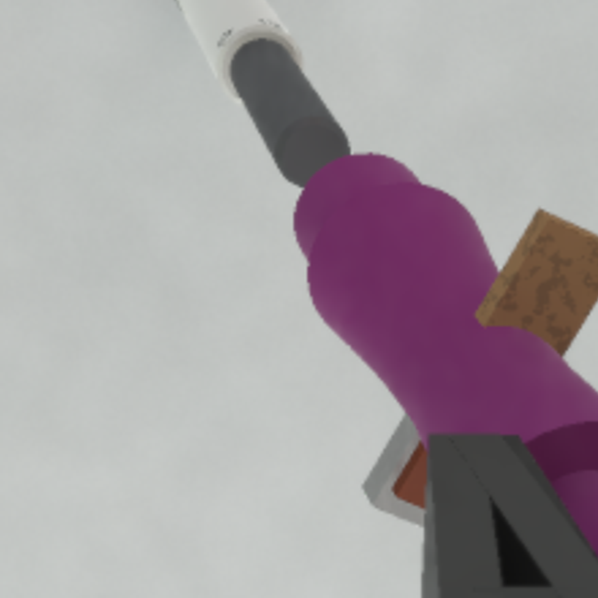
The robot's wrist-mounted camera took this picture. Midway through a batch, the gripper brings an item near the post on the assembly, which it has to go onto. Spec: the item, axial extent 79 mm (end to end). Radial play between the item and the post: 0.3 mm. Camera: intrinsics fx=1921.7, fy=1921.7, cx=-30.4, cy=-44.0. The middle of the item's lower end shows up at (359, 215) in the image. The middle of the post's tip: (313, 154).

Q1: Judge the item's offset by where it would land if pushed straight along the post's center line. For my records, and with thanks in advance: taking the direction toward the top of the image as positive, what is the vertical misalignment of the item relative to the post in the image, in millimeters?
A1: -1 mm
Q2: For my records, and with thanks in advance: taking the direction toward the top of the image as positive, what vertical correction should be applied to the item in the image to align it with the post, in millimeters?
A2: +1 mm
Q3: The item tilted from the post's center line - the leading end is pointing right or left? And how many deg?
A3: 5° left
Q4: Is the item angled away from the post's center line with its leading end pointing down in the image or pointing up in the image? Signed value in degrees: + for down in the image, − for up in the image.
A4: -5
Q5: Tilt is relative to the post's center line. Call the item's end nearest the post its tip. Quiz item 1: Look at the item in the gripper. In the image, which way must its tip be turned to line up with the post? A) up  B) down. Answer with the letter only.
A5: B
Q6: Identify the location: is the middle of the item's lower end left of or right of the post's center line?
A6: right
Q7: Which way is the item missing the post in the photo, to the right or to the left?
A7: It's missing it to the right.
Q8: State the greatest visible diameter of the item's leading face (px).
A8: 137
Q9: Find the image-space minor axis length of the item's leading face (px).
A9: 122
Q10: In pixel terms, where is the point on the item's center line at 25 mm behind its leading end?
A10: (449, 341)
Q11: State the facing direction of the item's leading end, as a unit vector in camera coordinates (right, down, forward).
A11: [-0.09, -0.27, 0.96]
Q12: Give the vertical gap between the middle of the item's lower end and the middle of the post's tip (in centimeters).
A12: 1.7
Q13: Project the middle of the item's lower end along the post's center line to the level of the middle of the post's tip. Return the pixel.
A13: (325, 160)
